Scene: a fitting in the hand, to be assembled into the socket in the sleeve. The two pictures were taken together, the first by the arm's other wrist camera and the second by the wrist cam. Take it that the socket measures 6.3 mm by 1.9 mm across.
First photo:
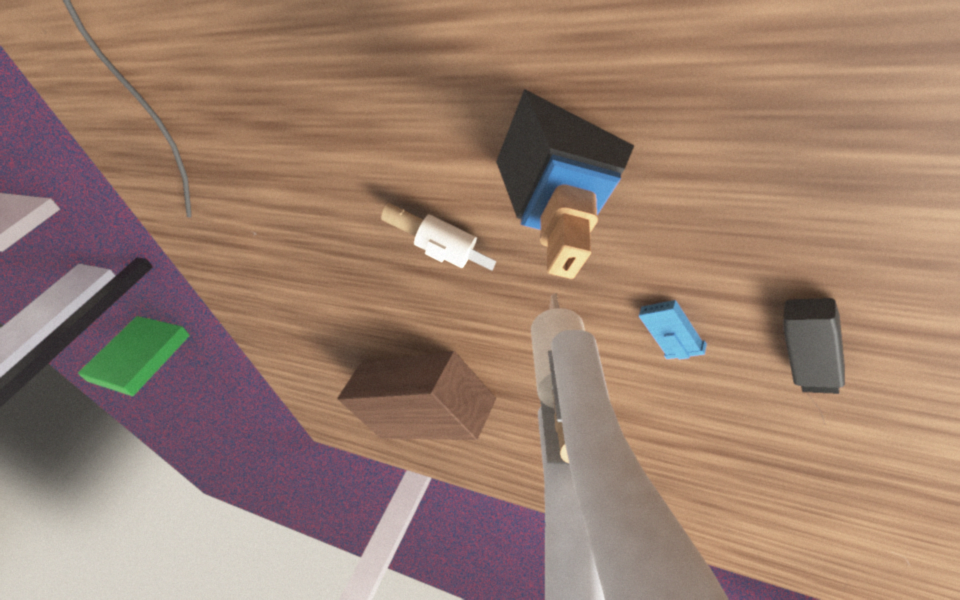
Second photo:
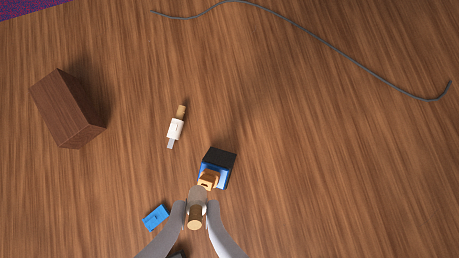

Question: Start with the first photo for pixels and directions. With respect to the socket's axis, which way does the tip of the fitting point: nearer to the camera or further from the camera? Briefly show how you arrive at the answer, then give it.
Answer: Tip at (552, 300)
10 mm back along its center line: (556, 327)
If it were straight, that would be at (552, 334)
The difference has a component of 6.1 px nearer to the camera
At about 2.23 px/mm, that's 6.1 / 2.23 = 2.7 mm
Its back end leans asin(2.7 / 10) = 16° that way, so its tip points further from the camera
So: further

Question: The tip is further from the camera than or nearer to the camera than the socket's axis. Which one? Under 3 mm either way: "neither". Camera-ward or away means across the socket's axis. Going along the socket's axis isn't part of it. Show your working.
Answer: The first photo: tip at (552, 300), socket at (568, 263)
The second photo: tip at (198, 185), socket at (204, 184)
Let g be the gap along the axis, d the offset away from the first photo's camera, and s the offset to the right in the first photo
s ≈ -4.0 mm
In the first photo it looks 9.2 mm out along the axis: 0.78 g + 0.63 d + 0.01 s = 9.2
In the second photo it looks -3.0 mm across the axis (right is positive): -0.71 d + 0.7 s = -3.0
Solving: g = 11.6 mm, d = 0.3 mm
So: neither

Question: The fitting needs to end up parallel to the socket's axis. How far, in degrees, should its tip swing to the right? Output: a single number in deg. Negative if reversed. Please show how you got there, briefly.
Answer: Tip at (552, 300)
10 mm back along its center line: (556, 327)
If it were straight, that would be at (552, 334)
The difference has a component of 4.6 px to the right
At about 4.23 px/mm, that's 4.6 / 4.23 = 1.1 mm
Its back end leans asin(1.1 / 10) = 6° that way, so its tip points to the left
So: 6

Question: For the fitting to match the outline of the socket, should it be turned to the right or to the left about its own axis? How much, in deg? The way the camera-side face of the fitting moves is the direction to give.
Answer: 12° right
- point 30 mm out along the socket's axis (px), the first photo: (569, 365)
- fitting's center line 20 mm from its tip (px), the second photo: (197, 200)
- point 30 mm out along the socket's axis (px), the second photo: (190, 202)
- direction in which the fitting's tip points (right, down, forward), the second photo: [-0.09, -0.21, 0.97]
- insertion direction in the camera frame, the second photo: [0.19, -0.13, 0.97]
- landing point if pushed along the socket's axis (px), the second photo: (203, 180)
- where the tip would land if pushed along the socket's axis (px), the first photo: (552, 264)
